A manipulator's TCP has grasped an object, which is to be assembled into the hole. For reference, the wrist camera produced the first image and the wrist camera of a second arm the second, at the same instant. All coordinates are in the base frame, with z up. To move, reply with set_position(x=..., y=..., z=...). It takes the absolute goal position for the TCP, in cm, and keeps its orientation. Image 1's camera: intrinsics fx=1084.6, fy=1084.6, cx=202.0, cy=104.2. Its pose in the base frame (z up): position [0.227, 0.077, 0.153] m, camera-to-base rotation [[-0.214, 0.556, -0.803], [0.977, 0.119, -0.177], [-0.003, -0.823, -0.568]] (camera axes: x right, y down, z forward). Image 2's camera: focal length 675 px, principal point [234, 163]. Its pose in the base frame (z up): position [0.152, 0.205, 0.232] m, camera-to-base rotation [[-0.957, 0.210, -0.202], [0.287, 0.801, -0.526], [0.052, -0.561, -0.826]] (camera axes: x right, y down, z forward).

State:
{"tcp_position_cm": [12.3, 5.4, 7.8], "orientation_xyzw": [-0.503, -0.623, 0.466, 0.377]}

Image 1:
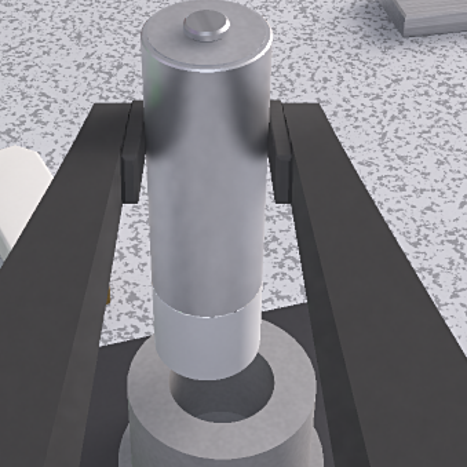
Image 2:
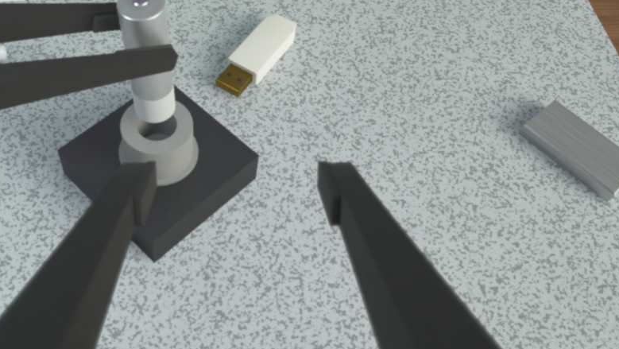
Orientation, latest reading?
[-0.503, -0.623, 0.466, 0.377]

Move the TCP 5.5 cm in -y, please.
set_position(x=12.3, y=-0.1, z=7.8)

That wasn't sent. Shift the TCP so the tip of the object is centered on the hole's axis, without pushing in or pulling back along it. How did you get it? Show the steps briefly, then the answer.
Now at [12.3, 5.4, 7.8]
Move by [0.0, 0.2, 0.0]
x: 12.3 + 0.0 = 12.3
y: 5.4 + 0.2 = 5.6
z: 7.8 + 0.0 = 7.8
=> set_position(x=12.3, y=5.6, z=7.8)
